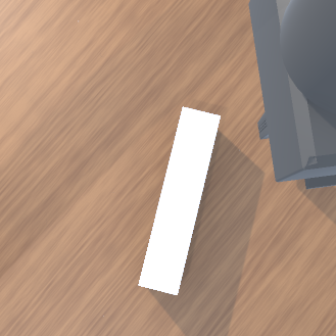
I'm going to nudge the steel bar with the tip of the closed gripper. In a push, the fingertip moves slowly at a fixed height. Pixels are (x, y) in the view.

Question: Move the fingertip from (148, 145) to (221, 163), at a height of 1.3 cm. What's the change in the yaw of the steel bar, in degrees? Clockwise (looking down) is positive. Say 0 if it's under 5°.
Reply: 36

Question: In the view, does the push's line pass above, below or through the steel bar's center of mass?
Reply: Above it

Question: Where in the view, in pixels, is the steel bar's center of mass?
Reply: (179, 201)
